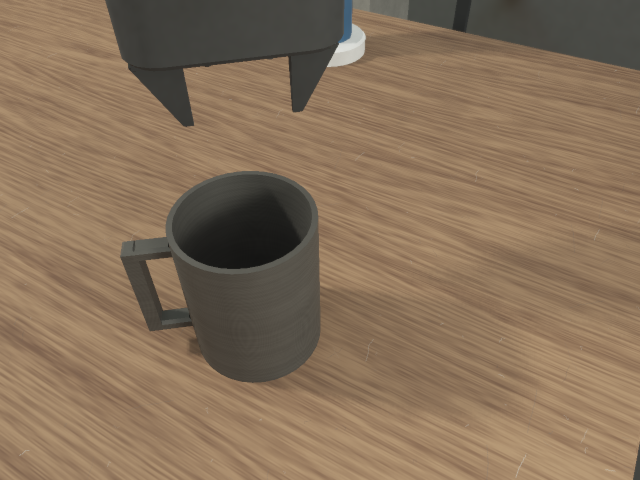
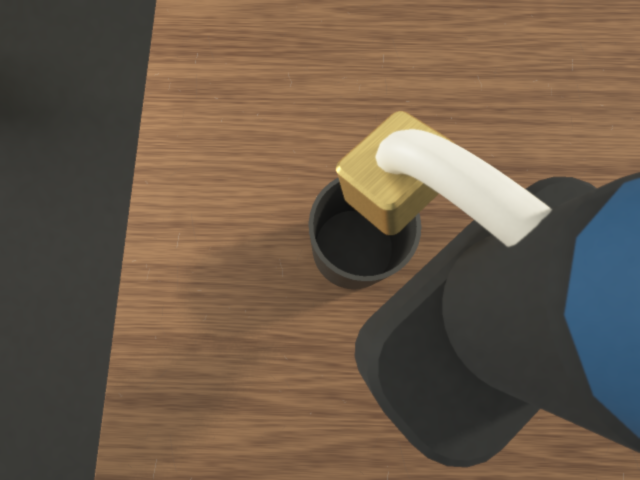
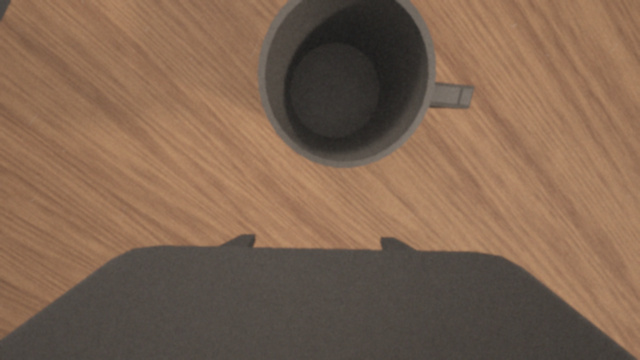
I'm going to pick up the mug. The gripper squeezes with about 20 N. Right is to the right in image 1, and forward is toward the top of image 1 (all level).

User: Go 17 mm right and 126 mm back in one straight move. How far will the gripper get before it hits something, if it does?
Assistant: All the way
